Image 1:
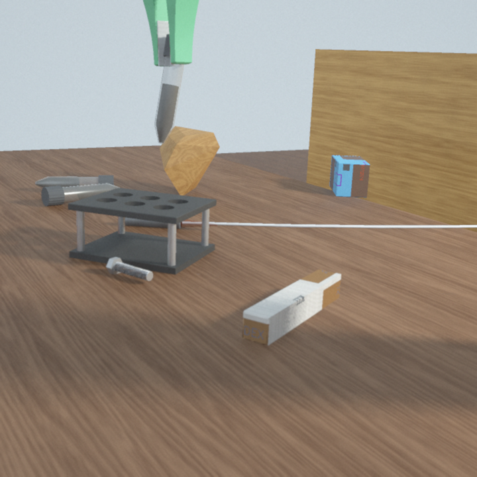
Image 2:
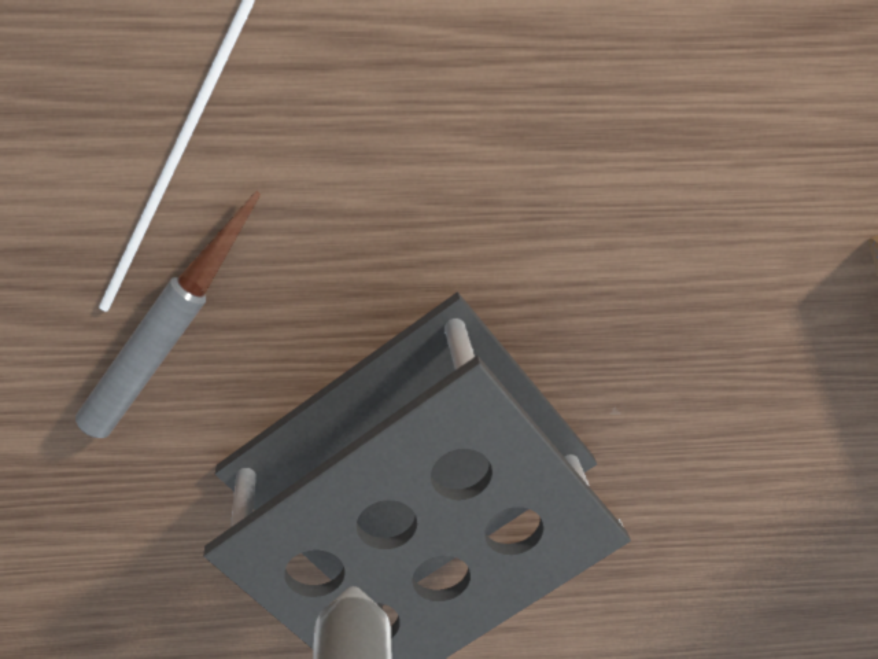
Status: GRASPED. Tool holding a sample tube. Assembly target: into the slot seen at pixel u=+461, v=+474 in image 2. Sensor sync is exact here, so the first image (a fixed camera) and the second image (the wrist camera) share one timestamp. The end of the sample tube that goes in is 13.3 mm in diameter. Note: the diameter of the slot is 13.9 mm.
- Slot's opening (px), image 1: (178, 201)
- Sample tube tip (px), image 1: (160, 143)
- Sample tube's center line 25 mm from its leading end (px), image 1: (167, 107)
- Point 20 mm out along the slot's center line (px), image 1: (178, 171)
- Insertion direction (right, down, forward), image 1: [-0.04, 0.96, 0.27]
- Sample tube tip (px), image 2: (353, 594)
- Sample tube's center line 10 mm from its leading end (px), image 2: (352, 624)
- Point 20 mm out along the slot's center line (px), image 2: (474, 531)
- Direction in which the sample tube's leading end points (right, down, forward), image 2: [-0.07, -0.28, 0.96]
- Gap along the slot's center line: 35.2 mm
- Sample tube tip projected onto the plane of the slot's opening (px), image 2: (346, 484)
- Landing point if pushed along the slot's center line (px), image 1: (160, 194)

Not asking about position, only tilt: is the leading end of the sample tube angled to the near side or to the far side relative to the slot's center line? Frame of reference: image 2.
Far side

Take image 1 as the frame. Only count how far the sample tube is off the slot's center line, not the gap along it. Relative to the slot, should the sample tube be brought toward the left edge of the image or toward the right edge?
It should be brought toward the right edge.

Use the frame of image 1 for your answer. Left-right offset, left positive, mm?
12.0 mm
